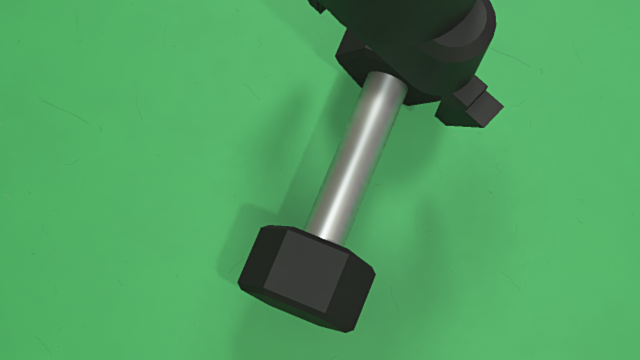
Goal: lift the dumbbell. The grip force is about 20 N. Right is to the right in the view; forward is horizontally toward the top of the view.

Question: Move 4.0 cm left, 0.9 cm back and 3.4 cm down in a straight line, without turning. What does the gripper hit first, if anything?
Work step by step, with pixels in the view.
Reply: Path of the gripper's tip: (379, 62) to (306, 96)
Height above the table: 3.9 cm to 0.5 cm
After 3.0 cm, a finger hits the dumbbell at (391, 129).
Answer: The dumbbell
